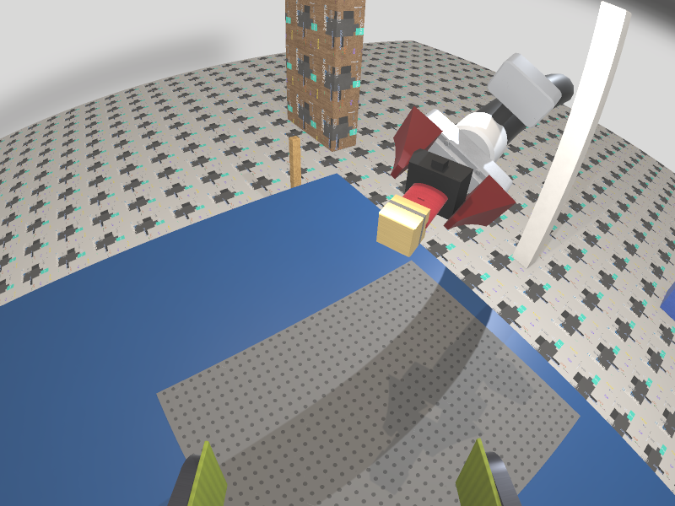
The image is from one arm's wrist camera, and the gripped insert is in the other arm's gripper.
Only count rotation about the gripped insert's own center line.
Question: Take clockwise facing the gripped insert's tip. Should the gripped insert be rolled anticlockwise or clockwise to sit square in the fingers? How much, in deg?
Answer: 24° clockwise
